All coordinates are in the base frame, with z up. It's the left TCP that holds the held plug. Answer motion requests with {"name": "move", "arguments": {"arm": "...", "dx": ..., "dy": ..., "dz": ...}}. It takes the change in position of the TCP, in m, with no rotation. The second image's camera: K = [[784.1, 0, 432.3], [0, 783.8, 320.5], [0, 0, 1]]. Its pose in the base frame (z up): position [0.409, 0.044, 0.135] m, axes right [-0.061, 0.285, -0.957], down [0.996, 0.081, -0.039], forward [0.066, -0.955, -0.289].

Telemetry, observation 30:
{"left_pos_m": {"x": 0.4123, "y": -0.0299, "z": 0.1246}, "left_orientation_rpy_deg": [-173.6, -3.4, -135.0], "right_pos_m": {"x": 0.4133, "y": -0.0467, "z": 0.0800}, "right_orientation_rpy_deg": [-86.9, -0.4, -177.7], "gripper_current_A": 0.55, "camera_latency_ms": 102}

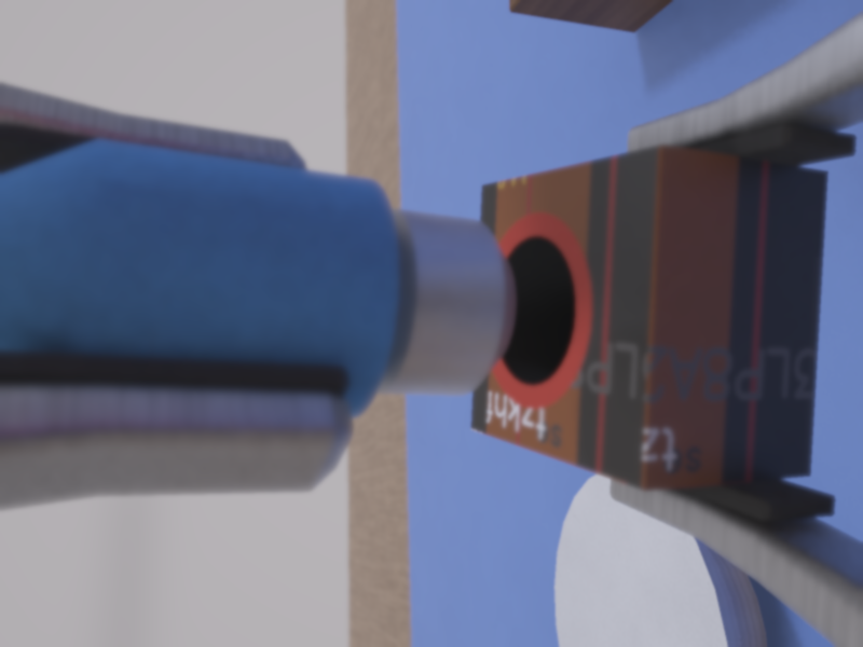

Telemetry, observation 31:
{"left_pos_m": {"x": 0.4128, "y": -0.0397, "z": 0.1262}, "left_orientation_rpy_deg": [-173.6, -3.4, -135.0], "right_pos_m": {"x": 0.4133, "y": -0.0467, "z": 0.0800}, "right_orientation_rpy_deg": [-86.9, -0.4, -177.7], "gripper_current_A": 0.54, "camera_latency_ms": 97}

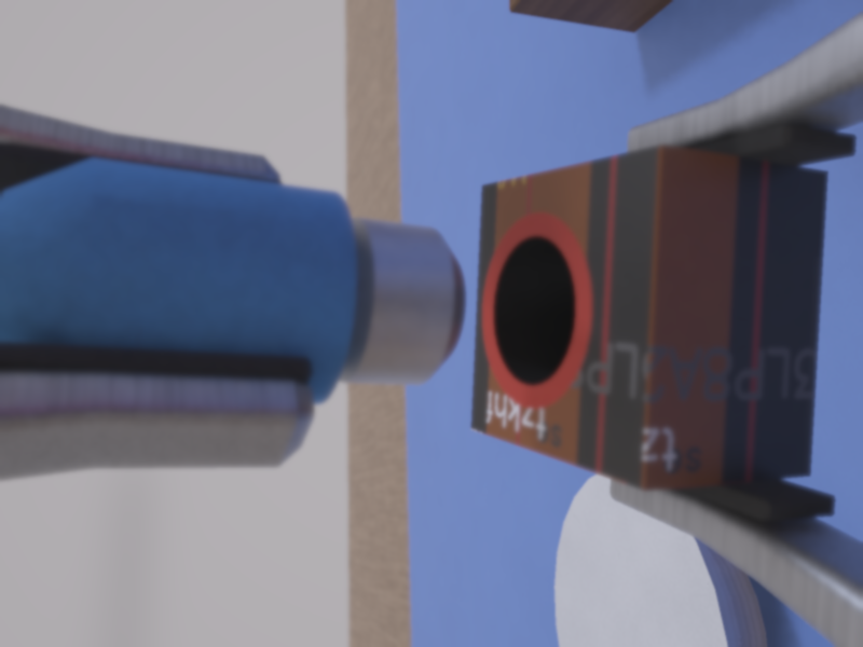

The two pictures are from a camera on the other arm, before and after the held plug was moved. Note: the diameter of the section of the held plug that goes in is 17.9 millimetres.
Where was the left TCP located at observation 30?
{"x": 0.4123, "y": -0.0299, "z": 0.1246}
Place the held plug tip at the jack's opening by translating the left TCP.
{"name": "move", "arguments": {"arm": "left", "dx": 0.0000, "dy": -0.0019, "dz": -0.0120}}
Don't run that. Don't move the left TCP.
{"name": "move", "arguments": {"arm": "left", "dx": 0.0000, "dy": 0.0000, "dz": 0.0000}}
